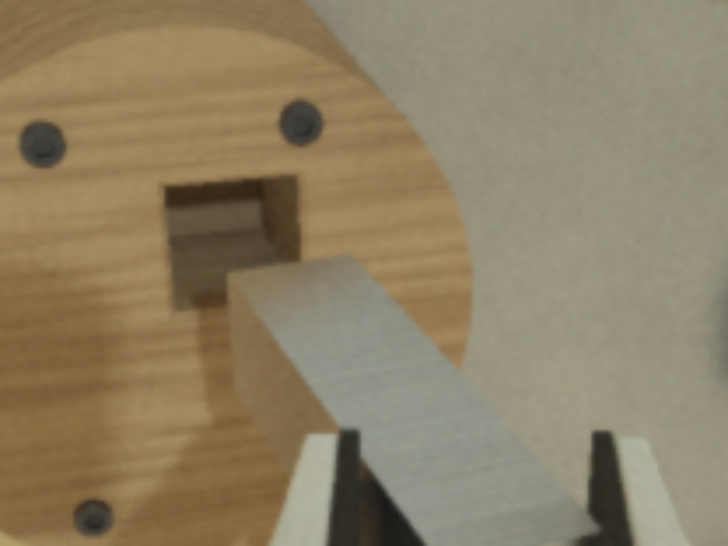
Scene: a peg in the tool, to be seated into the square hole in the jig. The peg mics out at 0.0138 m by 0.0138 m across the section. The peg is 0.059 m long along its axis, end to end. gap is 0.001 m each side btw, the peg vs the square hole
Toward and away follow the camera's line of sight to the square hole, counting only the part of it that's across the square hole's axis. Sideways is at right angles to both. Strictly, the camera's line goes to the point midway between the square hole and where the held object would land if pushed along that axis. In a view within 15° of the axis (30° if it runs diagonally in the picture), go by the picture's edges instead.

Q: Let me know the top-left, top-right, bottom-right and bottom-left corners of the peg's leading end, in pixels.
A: (233, 276), (339, 259), (341, 358), (240, 376)

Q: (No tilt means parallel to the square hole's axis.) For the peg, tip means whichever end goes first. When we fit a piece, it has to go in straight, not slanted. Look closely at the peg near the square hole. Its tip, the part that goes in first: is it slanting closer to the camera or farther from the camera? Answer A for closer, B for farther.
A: A

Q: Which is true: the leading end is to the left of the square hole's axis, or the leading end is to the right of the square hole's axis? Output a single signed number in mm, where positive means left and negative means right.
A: -2

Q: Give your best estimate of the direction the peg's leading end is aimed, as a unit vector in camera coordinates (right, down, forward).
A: [-0.40, -0.54, 0.74]

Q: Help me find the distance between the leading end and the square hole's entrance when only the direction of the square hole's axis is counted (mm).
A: 21 mm

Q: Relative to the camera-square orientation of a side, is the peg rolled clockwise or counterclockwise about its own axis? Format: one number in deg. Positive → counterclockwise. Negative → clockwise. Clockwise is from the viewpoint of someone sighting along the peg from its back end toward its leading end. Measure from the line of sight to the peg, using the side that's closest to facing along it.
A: -31.5

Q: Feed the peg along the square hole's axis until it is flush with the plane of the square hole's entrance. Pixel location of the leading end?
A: (252, 245)

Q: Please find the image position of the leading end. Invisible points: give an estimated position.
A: (289, 318)

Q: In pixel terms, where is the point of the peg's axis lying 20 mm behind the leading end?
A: (354, 404)

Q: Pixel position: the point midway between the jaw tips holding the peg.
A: (474, 507)

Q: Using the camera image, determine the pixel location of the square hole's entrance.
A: (236, 246)

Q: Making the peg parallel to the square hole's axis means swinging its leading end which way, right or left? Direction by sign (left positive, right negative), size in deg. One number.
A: -5.8

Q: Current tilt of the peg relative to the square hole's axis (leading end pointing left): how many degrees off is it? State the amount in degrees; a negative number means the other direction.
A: 5.8
